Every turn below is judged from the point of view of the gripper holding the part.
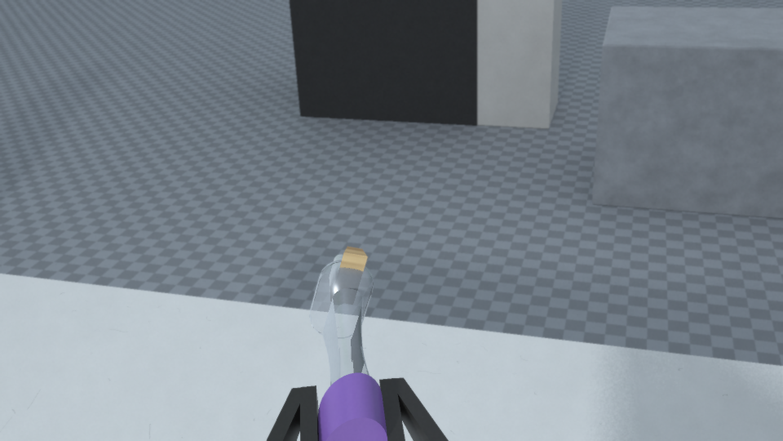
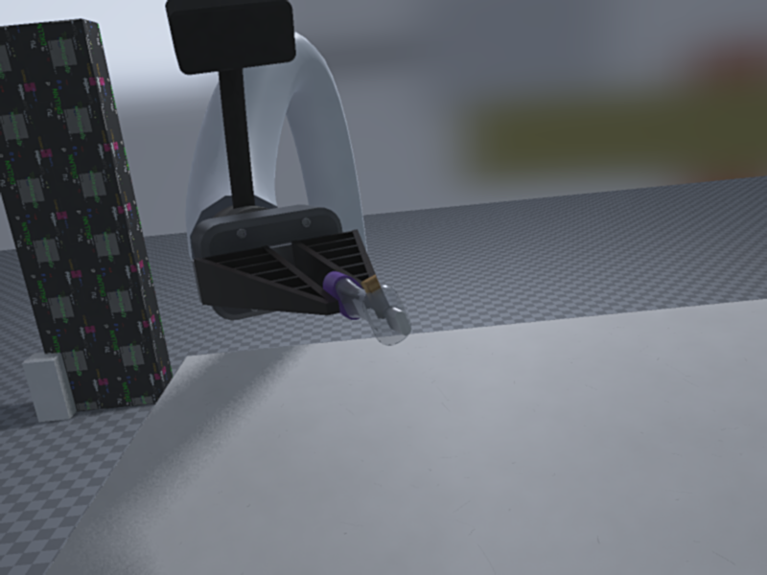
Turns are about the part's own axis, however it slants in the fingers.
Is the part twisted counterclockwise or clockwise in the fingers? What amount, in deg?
17° clockwise
